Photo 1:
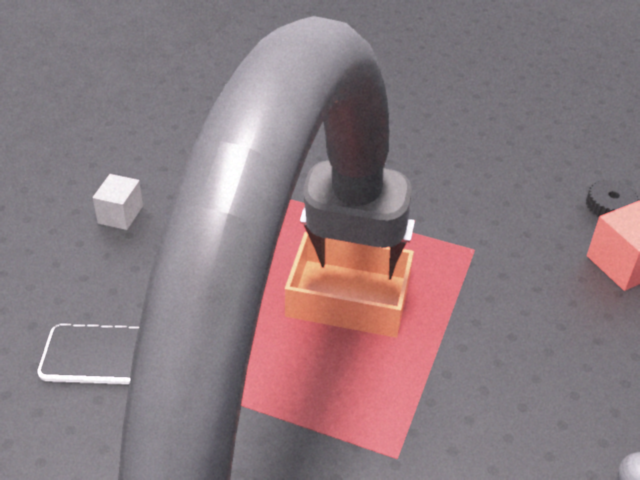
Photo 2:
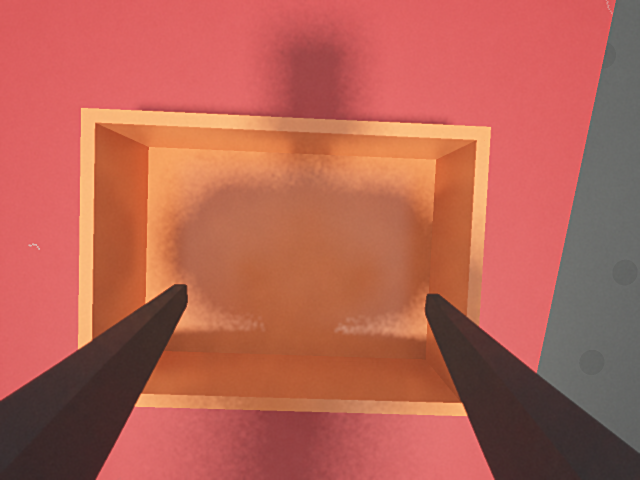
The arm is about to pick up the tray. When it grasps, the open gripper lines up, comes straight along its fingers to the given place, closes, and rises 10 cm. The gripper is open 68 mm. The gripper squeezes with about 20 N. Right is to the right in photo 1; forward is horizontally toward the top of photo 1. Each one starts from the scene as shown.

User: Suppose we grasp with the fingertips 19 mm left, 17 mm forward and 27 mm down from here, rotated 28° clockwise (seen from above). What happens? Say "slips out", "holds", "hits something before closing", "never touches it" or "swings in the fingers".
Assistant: never touches it

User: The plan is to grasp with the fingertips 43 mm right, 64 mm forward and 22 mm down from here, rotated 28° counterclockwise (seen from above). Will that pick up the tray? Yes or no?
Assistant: No

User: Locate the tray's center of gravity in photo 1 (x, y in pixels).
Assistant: [349, 287]

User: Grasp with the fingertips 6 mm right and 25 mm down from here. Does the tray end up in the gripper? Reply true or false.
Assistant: false

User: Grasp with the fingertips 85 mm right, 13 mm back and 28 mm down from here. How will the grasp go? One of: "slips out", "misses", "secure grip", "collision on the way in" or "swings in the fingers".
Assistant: collision on the way in

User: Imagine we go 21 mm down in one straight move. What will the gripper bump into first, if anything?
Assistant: Nothing

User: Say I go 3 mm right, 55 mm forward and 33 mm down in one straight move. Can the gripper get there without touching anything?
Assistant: No.
